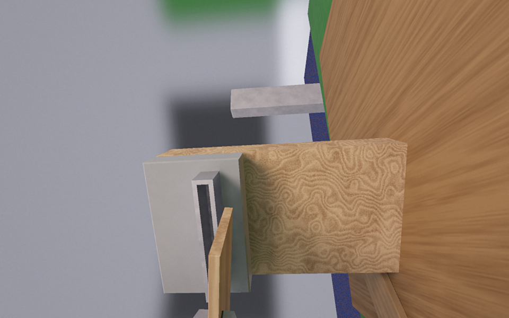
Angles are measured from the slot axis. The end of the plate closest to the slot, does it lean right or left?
It leans left.
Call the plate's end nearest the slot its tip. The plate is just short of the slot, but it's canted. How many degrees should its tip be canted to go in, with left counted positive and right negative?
-2°
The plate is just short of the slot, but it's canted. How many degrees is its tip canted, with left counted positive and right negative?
+2°
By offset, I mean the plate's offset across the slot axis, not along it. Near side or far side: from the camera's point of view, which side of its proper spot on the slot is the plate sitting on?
Far side
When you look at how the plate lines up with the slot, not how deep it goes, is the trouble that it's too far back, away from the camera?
Yes
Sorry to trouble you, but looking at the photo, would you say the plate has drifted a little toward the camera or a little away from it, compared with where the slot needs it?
away
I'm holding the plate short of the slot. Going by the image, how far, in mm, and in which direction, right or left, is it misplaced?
11.7 mm, right
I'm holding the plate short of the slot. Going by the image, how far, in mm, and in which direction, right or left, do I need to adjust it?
11.7 mm, left
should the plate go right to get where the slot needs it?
no
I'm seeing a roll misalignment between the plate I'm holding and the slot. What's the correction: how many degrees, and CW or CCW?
6° CCW
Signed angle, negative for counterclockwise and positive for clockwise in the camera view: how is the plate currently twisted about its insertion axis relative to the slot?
6°
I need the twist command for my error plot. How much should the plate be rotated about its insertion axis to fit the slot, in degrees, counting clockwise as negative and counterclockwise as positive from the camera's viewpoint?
6°
